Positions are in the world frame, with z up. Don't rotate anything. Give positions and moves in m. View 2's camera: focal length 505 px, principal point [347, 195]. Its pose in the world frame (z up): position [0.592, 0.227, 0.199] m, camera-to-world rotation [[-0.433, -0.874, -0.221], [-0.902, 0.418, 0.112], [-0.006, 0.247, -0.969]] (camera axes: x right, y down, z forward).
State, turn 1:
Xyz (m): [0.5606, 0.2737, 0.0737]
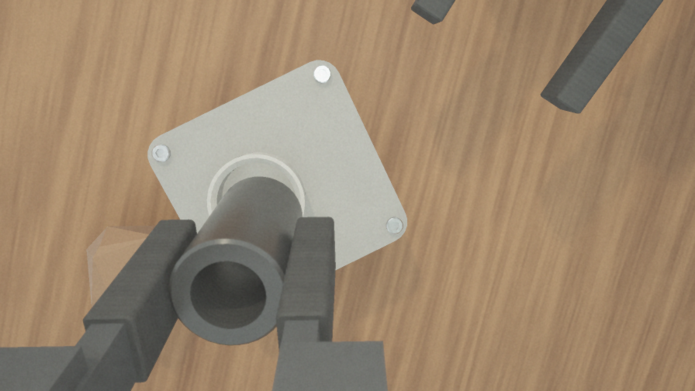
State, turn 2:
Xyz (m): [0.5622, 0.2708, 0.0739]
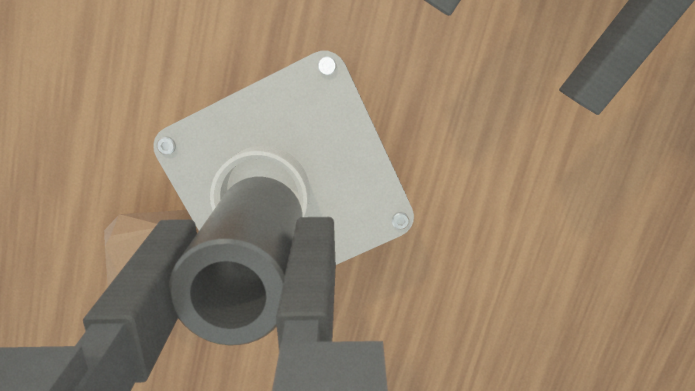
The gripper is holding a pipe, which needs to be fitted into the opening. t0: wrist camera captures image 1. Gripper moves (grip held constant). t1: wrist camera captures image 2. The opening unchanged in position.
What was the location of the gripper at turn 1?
[0.5606, 0.2737, 0.0737]

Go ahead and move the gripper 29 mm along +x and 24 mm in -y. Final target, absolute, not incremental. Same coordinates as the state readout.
[0.5912, 0.2468, 0.0739]

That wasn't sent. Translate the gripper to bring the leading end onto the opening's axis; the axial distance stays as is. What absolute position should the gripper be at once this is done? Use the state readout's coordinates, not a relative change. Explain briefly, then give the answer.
Now at [0.5622, 0.2708, 0.0739]
Move by [0.0036, 0.0011, 0.0000]
x: 0.5622 + 0.0036 = 0.5658
y: 0.2708 + 0.0011 = 0.2719
z: 0.0739 + 0.0000 = 0.0739
=> [0.5658, 0.2719, 0.0739]
